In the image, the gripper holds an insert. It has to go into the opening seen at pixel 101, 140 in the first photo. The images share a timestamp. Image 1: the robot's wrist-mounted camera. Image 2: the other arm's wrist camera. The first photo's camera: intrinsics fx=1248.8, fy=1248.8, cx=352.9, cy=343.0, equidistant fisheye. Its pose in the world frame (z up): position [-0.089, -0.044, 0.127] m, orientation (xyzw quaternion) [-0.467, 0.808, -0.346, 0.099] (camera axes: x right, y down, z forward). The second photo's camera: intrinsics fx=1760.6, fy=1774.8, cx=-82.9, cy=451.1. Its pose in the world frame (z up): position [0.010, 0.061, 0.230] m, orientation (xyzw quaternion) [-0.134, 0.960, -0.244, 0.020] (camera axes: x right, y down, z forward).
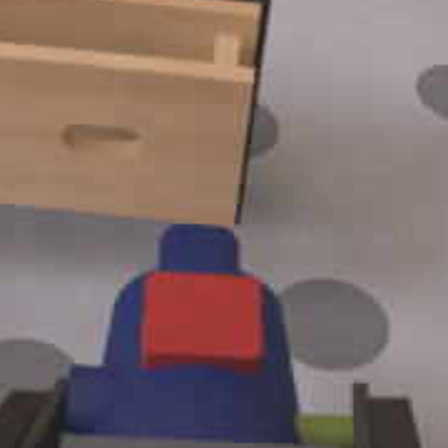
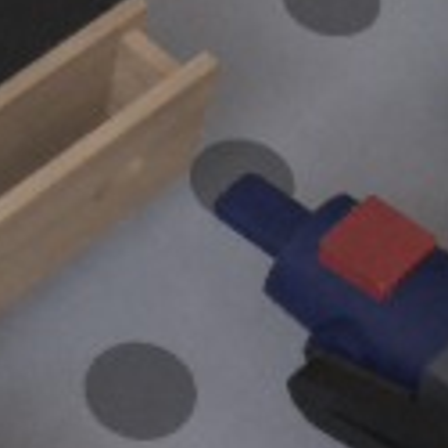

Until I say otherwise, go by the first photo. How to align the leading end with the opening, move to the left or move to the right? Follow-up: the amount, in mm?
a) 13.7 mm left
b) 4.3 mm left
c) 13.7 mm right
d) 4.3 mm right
a
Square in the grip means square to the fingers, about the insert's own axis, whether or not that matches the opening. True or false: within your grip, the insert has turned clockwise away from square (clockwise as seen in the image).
True
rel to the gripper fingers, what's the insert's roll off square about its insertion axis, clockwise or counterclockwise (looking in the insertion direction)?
clockwise
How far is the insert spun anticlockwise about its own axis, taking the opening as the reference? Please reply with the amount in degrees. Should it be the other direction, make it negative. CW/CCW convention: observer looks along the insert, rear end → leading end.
+1
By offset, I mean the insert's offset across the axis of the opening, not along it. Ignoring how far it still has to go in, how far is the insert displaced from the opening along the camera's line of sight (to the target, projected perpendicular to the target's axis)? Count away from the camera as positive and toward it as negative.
+3.3 mm
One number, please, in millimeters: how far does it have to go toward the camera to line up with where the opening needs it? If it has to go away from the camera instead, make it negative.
+3.3 mm
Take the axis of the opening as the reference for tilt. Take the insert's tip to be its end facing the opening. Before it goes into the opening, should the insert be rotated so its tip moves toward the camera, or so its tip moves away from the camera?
It should be rotated so its tip moves toward the camera.
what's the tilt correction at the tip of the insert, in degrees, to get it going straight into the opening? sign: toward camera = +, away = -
+5°
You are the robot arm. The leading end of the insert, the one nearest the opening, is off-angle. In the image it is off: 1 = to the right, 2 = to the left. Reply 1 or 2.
2
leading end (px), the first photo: [199, 234]
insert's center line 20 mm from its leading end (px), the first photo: [197, 354]
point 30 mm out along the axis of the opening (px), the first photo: [63, 321]
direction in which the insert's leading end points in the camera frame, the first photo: [-0.08, -0.71, 0.70]
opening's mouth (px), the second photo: [119, 177]
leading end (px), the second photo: [231, 191]
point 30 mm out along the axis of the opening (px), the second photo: [272, 313]
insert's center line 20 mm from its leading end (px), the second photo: [340, 268]
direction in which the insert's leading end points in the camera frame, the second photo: [-0.70, -0.60, 0.39]
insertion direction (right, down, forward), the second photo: [-0.66, -0.67, 0.34]
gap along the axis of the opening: 10.3 mm
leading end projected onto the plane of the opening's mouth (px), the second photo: [180, 147]
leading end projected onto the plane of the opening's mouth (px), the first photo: [206, 177]
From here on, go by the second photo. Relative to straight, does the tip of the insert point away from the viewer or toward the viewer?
away
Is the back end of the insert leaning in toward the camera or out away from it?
toward
